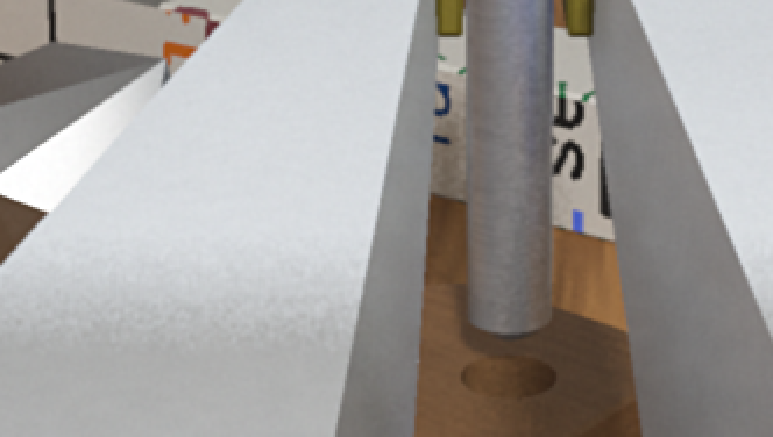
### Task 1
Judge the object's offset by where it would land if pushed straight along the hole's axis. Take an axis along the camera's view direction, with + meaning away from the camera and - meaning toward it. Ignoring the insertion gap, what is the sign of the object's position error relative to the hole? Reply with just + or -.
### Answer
+
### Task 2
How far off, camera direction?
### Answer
0.8 mm too far from the camera.
